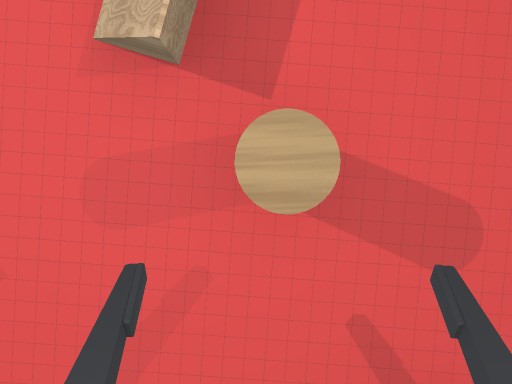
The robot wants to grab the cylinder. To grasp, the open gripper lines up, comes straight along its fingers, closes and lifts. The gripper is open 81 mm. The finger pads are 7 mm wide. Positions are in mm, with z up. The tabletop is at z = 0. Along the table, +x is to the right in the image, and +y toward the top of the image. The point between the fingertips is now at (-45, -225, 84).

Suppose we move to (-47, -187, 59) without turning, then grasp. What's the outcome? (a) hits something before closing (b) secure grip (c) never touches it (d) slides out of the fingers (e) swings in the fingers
b
